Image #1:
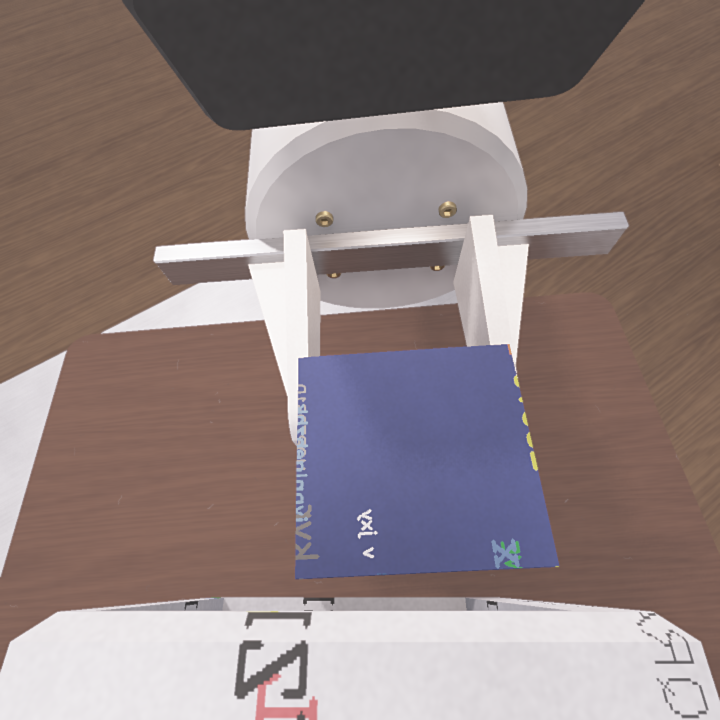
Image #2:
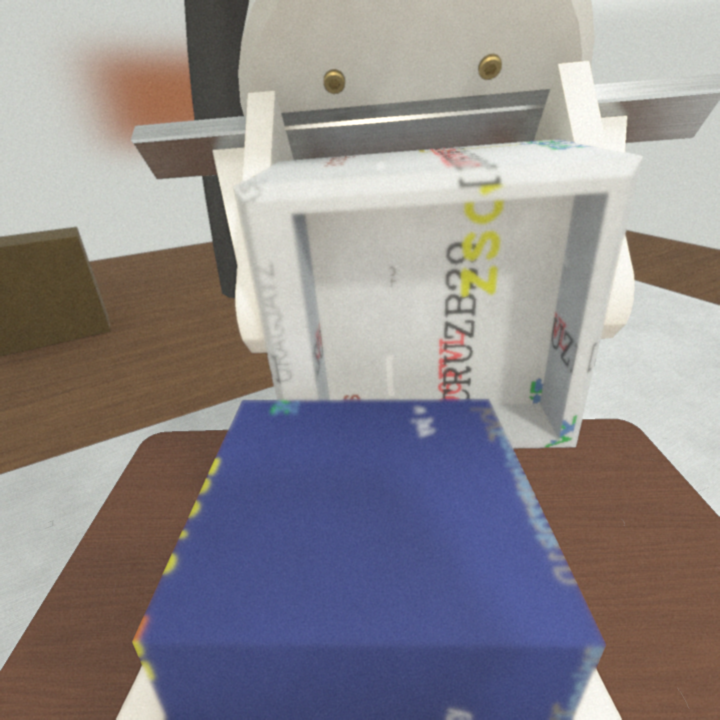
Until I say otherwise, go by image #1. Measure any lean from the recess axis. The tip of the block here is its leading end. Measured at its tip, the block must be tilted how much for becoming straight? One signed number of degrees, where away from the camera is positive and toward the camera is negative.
-3°
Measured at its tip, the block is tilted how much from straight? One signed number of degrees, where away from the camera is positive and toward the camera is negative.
+3°
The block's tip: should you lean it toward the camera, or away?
toward
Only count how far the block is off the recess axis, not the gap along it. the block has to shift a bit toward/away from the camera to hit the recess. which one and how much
toward, 31.6 mm
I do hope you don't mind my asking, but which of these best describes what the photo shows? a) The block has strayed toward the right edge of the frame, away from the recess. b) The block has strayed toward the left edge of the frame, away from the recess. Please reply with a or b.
a
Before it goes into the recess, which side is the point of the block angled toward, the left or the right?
It's angled toward the right.
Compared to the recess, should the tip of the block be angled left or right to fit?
Left.
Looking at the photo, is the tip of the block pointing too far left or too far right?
It's pointing too far right.
